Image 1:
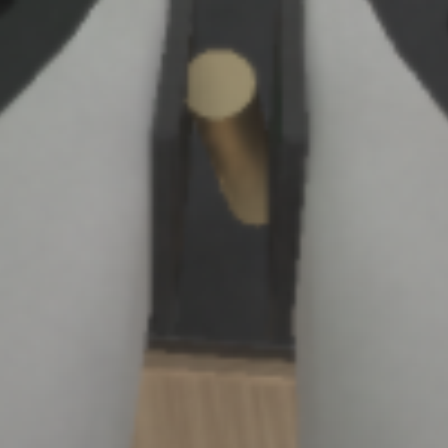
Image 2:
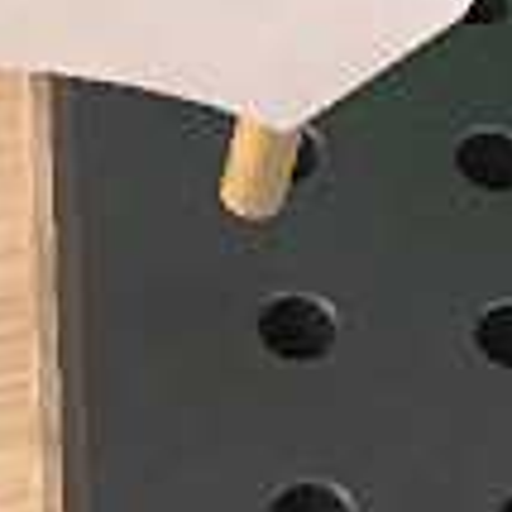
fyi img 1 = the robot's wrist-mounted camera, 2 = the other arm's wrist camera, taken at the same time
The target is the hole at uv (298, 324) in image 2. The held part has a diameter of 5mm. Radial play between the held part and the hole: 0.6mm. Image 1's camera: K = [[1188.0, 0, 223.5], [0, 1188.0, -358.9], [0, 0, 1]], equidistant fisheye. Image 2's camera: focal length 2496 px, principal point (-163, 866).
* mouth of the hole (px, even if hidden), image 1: (305, 175)
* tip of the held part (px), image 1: (257, 199)
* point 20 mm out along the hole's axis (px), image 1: (313, 112)
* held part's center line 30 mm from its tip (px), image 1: (220, 93)
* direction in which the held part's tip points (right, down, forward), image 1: [0.11, 0.66, 0.74]
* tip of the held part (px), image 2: (252, 194)
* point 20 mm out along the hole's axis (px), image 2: (357, 164)
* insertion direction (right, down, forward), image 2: [-0.05, 0.40, 0.91]
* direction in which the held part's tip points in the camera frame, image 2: [-0.04, 0.48, 0.88]
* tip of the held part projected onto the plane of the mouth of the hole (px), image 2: (226, 277)
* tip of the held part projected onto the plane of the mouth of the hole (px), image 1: (257, 225)

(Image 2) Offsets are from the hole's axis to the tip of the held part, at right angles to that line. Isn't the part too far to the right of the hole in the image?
No

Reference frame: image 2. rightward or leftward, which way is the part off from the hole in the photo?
leftward

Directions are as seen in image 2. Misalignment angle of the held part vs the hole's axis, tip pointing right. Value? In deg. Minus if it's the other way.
2

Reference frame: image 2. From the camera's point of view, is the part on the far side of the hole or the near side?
The far side

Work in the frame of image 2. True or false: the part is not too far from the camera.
False

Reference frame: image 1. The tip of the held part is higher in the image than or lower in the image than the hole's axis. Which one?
lower

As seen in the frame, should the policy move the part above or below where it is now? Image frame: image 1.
Above
